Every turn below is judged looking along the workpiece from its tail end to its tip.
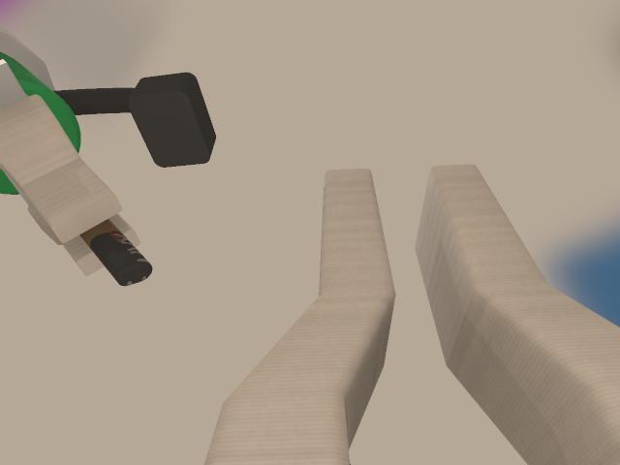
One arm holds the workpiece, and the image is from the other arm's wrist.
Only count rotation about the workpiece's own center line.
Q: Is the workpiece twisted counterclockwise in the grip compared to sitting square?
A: Yes
